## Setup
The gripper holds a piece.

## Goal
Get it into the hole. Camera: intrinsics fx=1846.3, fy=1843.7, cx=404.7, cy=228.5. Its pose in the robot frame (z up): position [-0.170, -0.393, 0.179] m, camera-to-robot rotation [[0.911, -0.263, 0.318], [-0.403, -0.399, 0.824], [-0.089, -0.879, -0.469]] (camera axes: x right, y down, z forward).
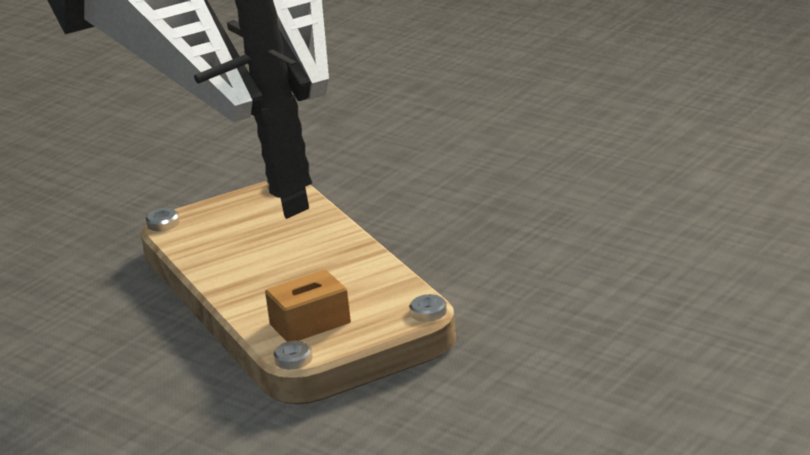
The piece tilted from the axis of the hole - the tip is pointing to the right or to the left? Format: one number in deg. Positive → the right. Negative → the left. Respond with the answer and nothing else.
3

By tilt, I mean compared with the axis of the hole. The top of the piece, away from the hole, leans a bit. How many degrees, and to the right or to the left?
3° to the left

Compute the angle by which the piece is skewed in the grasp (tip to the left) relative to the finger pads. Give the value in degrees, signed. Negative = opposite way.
-3

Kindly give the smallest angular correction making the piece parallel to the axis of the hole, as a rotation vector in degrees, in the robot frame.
[0, 3, 0]

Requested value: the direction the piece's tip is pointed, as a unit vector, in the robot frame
[0.06, 0.01, -1.00]

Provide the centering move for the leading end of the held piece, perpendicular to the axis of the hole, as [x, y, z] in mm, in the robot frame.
[0.0, 0.0, 0.0]

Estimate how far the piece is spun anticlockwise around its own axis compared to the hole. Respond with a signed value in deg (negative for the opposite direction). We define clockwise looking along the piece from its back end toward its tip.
7

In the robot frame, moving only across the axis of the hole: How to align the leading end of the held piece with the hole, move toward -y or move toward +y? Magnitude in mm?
0.0 mm

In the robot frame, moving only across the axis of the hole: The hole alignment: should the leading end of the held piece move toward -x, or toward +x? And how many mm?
0.0 mm
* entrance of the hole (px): [305, 288]
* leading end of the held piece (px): [295, 212]
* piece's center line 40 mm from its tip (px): [255, 5]
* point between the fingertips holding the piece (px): [281, 100]
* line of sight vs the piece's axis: 62 deg
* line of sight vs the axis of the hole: 61 deg
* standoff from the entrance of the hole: 15.5 mm
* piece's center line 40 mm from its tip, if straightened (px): [267, 1]
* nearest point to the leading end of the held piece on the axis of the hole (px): [295, 212]
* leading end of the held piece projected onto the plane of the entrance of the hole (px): [305, 288]
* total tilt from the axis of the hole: 3 deg
